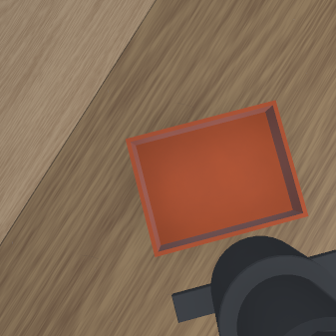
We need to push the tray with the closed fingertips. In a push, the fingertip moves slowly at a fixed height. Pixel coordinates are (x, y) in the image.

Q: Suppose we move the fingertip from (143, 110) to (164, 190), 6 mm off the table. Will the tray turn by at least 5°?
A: Yes
